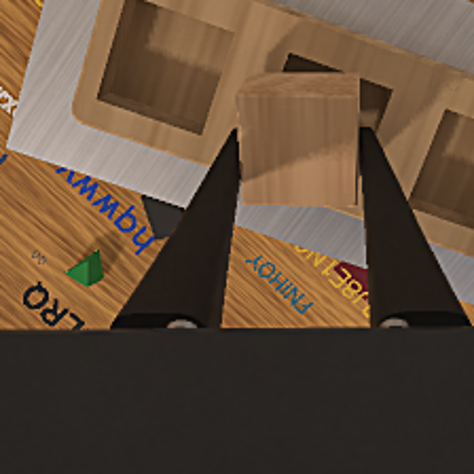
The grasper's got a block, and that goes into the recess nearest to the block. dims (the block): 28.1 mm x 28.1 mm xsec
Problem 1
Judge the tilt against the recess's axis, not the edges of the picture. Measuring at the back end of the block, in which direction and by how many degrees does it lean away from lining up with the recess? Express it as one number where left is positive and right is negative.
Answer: +4°
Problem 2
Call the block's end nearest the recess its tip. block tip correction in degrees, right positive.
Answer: -4
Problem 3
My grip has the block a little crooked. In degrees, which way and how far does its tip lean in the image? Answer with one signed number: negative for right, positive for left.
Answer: -4°
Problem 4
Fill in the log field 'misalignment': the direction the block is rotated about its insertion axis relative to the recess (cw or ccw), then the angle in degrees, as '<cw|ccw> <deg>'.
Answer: ccw 20
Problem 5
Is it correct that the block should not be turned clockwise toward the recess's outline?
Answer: No
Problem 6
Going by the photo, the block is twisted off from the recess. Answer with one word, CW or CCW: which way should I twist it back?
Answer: CW
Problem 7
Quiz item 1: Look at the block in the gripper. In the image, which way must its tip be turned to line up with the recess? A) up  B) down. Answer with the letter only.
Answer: B
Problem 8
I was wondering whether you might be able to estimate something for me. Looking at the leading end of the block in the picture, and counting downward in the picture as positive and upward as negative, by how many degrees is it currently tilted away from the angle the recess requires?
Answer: -6°
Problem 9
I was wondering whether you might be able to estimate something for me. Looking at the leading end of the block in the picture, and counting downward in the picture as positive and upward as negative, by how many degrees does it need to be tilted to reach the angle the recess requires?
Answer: +6°
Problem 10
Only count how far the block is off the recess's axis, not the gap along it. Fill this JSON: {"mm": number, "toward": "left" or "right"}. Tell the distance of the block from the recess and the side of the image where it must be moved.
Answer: {"mm": 4.4, "toward": "right"}
